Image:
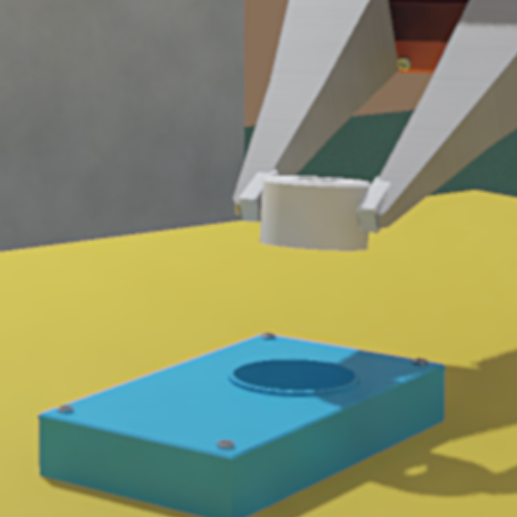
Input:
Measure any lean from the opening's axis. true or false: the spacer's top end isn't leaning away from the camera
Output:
false

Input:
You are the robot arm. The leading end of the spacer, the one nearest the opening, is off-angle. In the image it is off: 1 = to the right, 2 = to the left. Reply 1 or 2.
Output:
2

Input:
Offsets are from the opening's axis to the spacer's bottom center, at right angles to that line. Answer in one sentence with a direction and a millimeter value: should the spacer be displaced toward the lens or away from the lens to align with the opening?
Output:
It should be displaced 5 mm toward the lens.

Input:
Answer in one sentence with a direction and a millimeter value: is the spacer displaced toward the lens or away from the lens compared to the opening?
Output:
It is displaced 5 mm away from the lens.

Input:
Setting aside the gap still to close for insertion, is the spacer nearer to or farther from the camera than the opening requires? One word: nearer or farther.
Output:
farther

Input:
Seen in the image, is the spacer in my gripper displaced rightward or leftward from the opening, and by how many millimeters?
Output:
Rightward, 5 mm
